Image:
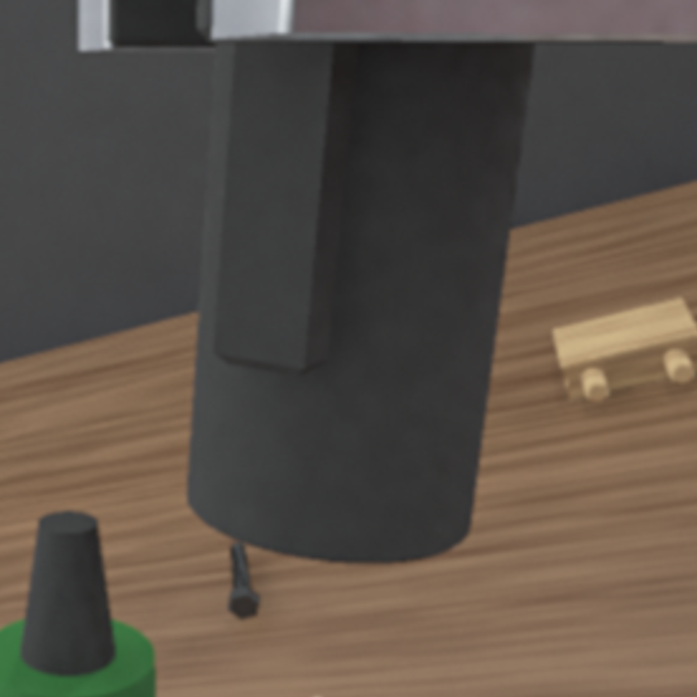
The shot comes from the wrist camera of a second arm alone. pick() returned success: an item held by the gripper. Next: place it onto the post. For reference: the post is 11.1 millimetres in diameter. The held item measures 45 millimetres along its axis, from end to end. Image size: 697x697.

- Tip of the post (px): (68, 521)
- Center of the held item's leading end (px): (324, 511)
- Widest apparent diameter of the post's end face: 60 px
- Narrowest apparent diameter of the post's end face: 23 px
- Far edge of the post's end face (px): (71, 510)
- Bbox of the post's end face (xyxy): [38, 510, 98, 533]
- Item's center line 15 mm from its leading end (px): (354, 213)
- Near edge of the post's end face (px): (64, 533)
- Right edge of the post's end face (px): (98, 522)
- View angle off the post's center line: 68 degrees
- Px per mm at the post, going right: 18.0
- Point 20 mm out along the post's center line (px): (68, 153)
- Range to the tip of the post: 6.4 cm
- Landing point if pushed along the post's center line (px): (321, 558)
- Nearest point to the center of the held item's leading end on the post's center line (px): (68, 478)
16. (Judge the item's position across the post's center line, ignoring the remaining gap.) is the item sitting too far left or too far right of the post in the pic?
too far right
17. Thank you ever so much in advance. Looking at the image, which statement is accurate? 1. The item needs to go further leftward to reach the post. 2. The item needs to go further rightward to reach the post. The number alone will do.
1
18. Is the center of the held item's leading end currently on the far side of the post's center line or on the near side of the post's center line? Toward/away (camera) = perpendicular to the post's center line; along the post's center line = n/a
Near side
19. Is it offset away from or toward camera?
Toward
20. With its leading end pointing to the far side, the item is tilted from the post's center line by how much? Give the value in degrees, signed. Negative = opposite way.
-1
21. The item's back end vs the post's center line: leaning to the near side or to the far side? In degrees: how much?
1 degree to the far side
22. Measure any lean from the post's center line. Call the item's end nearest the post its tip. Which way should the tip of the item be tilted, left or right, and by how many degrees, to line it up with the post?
Right, 2 degrees
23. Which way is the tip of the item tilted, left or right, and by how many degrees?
Left, 2 degrees
